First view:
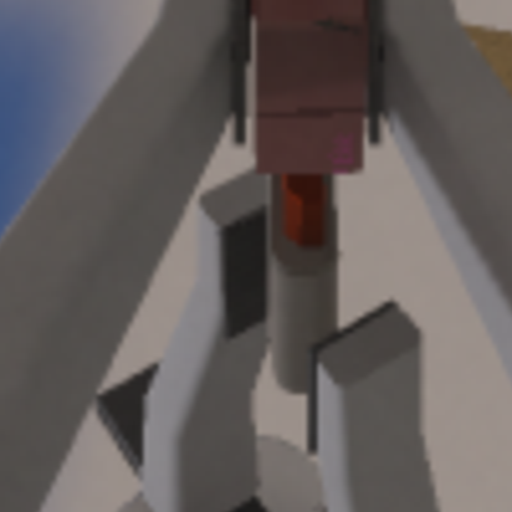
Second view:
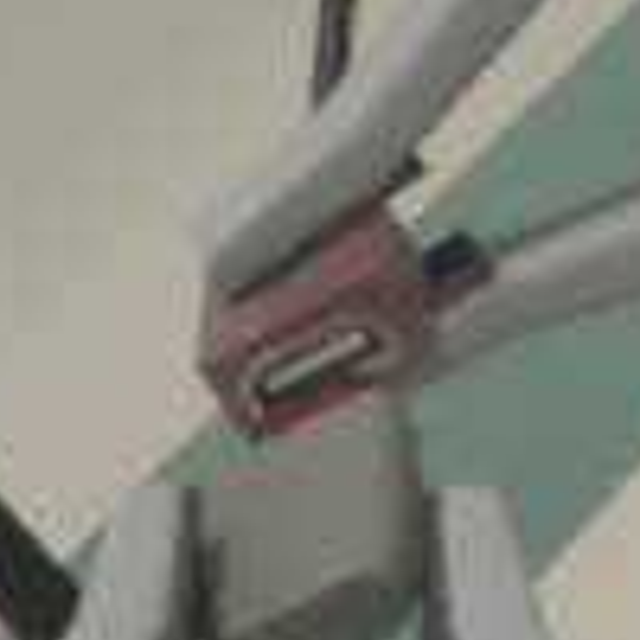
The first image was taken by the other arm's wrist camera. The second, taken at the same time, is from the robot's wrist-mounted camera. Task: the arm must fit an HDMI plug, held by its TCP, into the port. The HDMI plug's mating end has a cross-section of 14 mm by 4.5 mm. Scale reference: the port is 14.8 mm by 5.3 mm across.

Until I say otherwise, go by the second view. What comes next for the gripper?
It's lined up and straight, so push it straight in.
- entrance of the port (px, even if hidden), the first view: (305, 97)
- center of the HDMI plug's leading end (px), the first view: (302, 153)
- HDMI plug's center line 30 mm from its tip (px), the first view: (301, 300)
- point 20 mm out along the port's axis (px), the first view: (304, 205)
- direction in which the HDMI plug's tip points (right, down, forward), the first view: [0.01, -0.74, -0.67]
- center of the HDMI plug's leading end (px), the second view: (313, 410)
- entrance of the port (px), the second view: (315, 364)
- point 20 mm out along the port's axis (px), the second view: (314, 465)
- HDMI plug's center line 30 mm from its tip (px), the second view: (310, 583)
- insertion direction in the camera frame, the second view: [0.00, -0.47, 0.88]
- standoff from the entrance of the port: 0.0099 m
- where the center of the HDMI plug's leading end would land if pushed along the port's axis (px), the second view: (314, 362)
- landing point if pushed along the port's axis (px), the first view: (303, 98)
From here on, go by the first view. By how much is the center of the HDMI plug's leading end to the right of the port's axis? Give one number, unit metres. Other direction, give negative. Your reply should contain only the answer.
-0.0002
